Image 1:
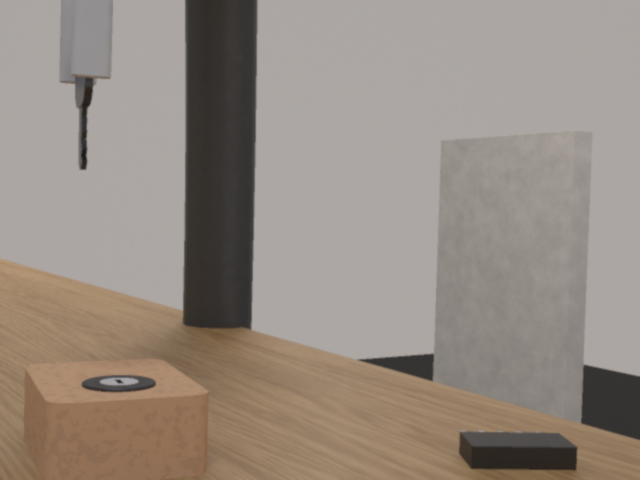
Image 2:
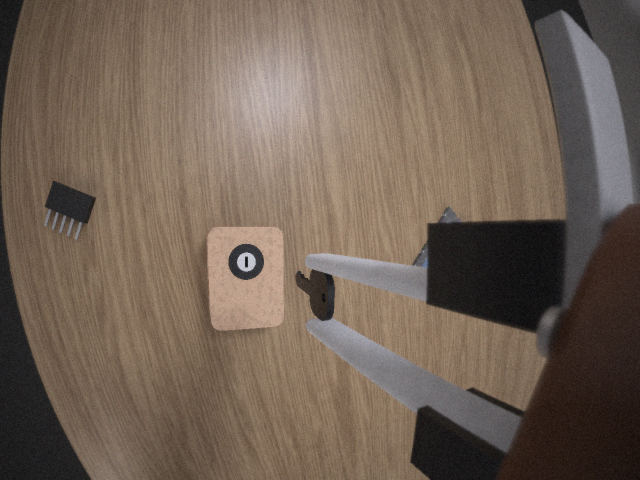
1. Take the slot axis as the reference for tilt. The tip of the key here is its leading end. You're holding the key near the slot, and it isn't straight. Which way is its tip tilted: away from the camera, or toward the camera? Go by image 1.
toward
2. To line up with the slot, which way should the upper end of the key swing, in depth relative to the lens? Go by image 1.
Toward the lens
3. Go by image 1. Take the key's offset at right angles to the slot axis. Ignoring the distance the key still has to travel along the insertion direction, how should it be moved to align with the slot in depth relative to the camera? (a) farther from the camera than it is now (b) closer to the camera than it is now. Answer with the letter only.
a
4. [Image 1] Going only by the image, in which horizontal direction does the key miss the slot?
Leftward
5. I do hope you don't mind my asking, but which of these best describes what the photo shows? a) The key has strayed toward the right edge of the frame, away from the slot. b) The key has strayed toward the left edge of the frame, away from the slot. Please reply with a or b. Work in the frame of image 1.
b
